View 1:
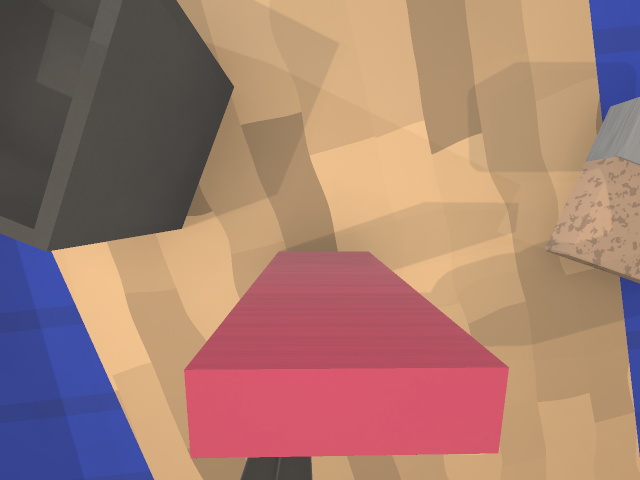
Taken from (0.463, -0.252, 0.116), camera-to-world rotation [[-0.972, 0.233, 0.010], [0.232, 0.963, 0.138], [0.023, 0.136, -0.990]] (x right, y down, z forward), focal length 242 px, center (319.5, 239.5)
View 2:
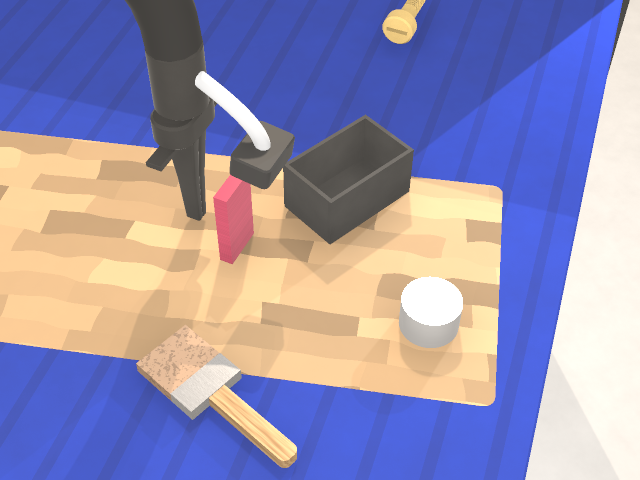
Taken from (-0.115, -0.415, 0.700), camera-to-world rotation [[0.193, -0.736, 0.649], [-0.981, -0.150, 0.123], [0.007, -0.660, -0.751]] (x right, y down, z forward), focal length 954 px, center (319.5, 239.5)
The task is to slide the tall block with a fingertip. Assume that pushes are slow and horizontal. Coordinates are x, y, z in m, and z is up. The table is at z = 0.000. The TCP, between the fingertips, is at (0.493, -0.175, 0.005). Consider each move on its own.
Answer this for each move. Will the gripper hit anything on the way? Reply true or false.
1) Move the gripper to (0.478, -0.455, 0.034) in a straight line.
true
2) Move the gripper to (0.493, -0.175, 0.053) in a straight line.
false
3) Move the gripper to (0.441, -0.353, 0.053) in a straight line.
true
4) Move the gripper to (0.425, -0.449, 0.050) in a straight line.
true
